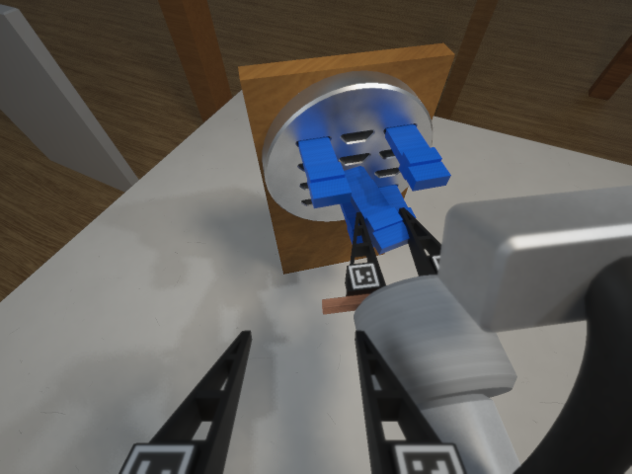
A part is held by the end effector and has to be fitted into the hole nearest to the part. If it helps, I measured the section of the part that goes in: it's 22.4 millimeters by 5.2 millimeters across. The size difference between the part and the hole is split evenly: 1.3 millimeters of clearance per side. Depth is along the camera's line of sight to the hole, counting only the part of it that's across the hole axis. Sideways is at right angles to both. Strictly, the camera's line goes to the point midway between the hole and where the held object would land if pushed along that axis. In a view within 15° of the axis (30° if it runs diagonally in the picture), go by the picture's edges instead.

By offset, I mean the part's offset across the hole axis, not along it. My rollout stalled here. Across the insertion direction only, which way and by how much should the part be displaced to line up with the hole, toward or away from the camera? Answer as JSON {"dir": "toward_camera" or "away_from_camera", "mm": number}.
{"dir": "toward_camera", "mm": 2.3}

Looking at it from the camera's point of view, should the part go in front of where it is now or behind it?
front

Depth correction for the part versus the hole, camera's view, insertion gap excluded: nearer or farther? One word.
nearer

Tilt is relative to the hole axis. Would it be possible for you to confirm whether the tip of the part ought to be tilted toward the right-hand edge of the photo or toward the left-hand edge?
It ought to be tilted toward the right-hand edge.

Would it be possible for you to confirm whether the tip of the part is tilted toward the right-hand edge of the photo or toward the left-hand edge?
It is tilted toward the left-hand edge.

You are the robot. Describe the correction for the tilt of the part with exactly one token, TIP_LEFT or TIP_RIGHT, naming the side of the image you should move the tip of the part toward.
TIP_RIGHT

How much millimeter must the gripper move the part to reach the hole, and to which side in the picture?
7.1 mm to the right

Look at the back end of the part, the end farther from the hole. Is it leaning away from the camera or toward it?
Away
